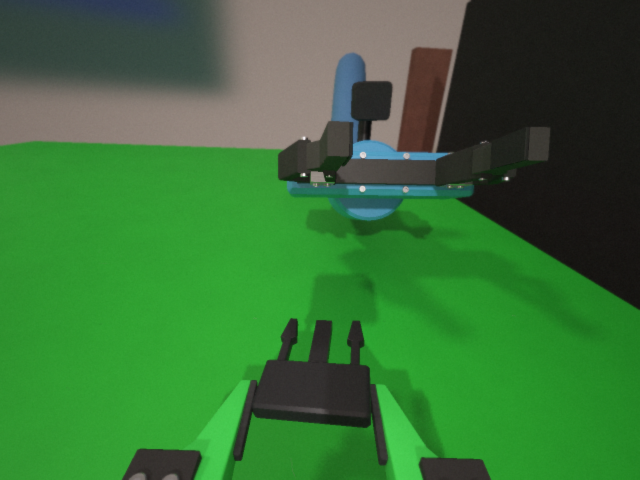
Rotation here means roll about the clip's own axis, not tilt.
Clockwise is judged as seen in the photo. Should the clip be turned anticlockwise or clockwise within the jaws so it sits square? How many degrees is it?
6° clockwise
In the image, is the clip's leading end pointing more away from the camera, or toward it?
Away
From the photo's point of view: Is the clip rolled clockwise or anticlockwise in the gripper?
Anticlockwise
